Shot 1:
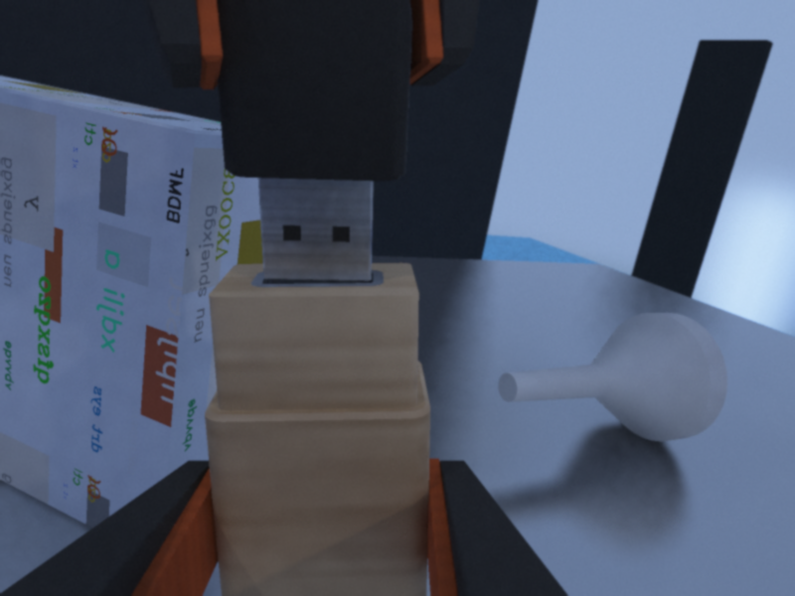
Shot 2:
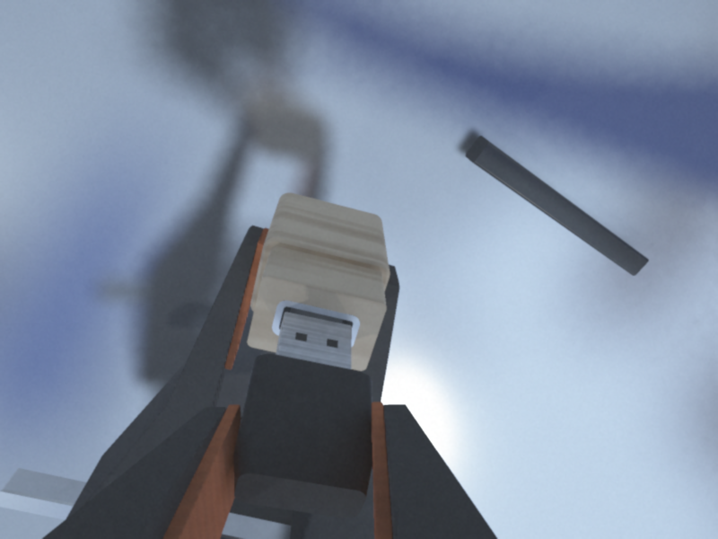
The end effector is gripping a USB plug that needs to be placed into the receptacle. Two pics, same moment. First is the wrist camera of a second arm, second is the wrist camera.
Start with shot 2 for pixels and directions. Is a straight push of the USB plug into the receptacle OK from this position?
Not yet. Swing the USB plug's back end 10 degrees closer to the camera, pivoting on its tip. Then push it straight in.

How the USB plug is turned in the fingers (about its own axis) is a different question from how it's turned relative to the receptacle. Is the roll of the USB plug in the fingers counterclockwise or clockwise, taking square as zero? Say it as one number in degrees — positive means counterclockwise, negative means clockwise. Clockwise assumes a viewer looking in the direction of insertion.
-17

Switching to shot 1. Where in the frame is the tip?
x=318, y=273

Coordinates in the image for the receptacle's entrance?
x=319, y=278

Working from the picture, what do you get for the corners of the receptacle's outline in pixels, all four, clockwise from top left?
x=267, y=273, x=373, y=272, x=373, y=283, x=260, y=284

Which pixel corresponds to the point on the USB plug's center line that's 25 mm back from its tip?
x=314, y=40

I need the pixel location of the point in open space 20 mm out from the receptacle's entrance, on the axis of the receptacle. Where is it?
x=312, y=97

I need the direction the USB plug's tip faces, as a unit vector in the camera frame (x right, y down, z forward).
[-0.04, 0.90, 0.44]

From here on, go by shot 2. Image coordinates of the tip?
x=315, y=327

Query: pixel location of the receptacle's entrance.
x=316, y=325

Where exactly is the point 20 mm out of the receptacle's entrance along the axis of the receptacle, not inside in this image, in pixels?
x=309, y=397

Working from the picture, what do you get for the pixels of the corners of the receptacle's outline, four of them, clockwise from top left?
x=284, y=305, x=353, y=321, x=346, y=344, x=278, y=329

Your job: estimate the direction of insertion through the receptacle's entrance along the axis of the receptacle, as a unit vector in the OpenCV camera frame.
[-0.02, -0.43, 0.90]

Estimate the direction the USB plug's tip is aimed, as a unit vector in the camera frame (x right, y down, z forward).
[0.00, -0.58, 0.82]

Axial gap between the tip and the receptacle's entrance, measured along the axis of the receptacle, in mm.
0.6 mm

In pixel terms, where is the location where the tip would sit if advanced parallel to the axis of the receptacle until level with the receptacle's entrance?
x=316, y=325

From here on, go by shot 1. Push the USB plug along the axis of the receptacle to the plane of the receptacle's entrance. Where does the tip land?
x=319, y=278

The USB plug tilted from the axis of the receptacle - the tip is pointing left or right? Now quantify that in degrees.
Left, 1 degree

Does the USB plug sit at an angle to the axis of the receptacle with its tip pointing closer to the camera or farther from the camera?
Farther
